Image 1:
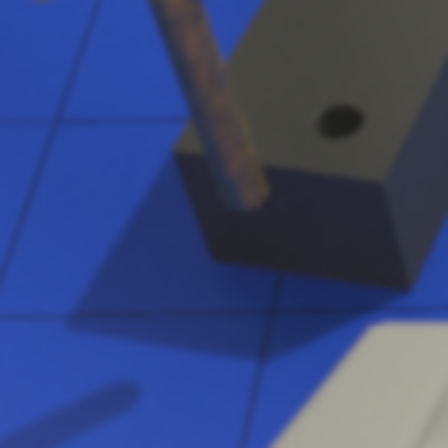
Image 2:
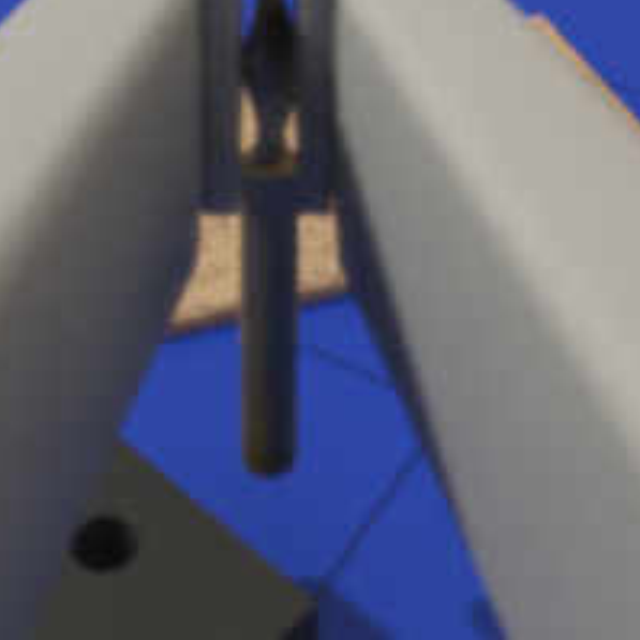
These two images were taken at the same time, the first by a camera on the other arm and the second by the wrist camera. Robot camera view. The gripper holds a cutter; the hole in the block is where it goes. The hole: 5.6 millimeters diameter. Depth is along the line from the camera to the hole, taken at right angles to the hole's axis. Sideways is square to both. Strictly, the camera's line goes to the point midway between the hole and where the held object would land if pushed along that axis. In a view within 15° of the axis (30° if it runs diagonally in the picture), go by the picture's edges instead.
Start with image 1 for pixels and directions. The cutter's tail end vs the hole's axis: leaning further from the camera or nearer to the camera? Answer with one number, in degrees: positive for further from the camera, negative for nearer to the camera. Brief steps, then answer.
Bottom at [245, 197]
20 mm back along its center line: [197, 63]
If it were straight, that would be at [198, 57]
The difference has a component of 5.5 px nearer to the camera
At about 6.5 px/mm, that's 5.5 / 6.5 = 0.8 mm
Its tail end leans asin(0.8 / 20) = 2° that way, so its bottom points further from the camera
Answer: -2
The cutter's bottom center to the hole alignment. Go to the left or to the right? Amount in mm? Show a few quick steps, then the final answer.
Bottom at [245, 197], hole at [338, 120]
Gap along the axis ≈ 1.4 mm
Pushed straight in, it lands at [248, 206]
Its miss has a component of 110.6 px to the left
Scale that way ≈ 9.37 px/mm
Offset = 110.6 / 9.37 = 11.8 mm
Answer: Right, 11.8 mm
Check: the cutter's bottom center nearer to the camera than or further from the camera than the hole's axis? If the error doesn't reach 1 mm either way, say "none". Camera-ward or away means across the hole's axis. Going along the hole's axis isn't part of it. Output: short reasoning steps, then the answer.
Image 1: bottom at [245, 197], hole at [338, 120]
Image 2: bottom at [269, 461], hole at [105, 542]
Let g be the gap along the axis, d the offset away from image 1's camera, and s the offset to the right in image 1
s ≈ -11.8 mm
In image 1 it looks -5.7 mm out along the axis: 0.74 g + 0.67 d + 0.02 s = -5.7
In image 2 it looks 4.5 mm out along the axis: 0.67 g - 0.7 d + 0.27 s = 4.5
Solving: g = 1.4 mm, d = -9.7 mm
Answer: Nearer
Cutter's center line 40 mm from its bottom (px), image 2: [269, 57]
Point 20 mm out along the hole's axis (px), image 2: [90, 354]
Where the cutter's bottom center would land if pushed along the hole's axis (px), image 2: [269, 473]
